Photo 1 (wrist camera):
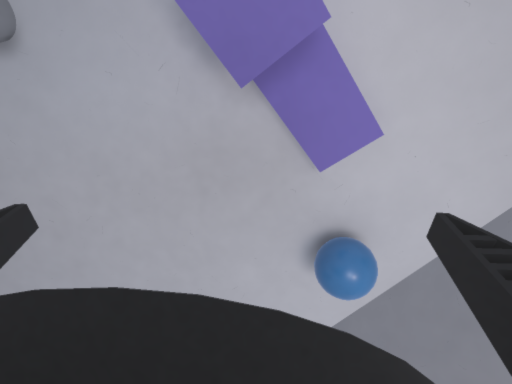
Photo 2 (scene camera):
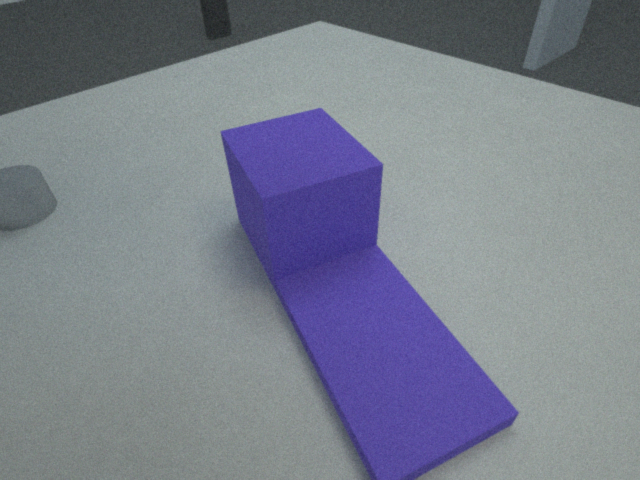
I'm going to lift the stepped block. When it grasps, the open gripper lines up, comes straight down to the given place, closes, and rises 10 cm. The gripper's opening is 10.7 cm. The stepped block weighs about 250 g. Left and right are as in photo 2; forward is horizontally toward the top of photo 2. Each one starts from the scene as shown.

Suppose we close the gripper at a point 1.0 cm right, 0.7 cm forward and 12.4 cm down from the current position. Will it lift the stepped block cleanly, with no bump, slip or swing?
No.

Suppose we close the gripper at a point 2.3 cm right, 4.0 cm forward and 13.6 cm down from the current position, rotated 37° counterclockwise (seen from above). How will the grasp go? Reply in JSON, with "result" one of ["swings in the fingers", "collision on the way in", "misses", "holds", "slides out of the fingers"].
{"result": "holds"}

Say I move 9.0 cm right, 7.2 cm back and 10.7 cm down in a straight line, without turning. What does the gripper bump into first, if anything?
Nothing

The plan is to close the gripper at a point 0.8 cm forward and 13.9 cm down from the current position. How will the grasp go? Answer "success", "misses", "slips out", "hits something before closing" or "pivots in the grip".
slips out

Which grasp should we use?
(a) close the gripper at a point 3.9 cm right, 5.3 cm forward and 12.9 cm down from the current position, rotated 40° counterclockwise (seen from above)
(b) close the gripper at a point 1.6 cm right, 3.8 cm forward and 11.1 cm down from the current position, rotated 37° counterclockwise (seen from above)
(b)

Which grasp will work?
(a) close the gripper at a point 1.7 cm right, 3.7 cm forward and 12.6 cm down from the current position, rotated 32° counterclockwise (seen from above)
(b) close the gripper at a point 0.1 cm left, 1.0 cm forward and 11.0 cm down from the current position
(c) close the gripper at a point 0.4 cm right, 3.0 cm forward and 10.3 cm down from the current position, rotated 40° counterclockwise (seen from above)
(a)

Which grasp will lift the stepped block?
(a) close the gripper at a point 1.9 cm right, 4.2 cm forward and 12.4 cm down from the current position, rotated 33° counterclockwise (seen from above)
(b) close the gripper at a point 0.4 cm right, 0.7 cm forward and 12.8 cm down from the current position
(a)

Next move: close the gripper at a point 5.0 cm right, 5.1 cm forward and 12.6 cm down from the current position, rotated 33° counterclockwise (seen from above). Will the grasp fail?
Yes.

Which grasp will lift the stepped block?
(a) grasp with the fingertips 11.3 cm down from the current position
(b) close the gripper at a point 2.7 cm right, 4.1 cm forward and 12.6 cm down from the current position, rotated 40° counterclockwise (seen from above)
(b)
